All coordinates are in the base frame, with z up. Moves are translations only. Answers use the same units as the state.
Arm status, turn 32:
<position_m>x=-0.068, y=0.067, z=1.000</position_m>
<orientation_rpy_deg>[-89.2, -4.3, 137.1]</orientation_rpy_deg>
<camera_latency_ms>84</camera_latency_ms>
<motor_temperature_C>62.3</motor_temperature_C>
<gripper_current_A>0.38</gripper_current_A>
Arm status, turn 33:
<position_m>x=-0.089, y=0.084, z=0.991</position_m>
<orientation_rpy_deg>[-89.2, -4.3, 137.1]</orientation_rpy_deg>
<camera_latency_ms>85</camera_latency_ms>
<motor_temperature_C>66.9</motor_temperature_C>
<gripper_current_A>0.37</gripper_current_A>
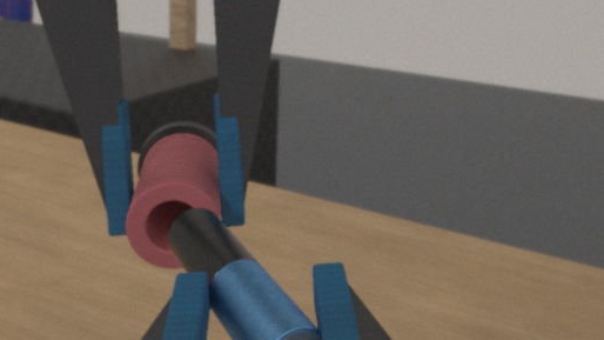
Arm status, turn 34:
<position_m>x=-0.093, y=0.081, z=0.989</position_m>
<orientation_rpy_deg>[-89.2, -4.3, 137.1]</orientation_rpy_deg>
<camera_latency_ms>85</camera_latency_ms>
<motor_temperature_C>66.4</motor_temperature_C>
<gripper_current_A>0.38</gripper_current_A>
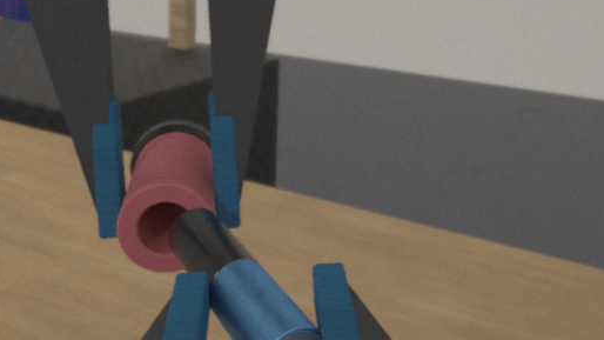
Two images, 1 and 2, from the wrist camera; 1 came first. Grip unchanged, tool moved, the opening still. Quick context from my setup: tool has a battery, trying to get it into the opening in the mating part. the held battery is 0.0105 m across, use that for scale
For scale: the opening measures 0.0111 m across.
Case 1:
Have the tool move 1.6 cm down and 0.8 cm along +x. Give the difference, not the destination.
x=0.008, y=0.000, z=-0.016
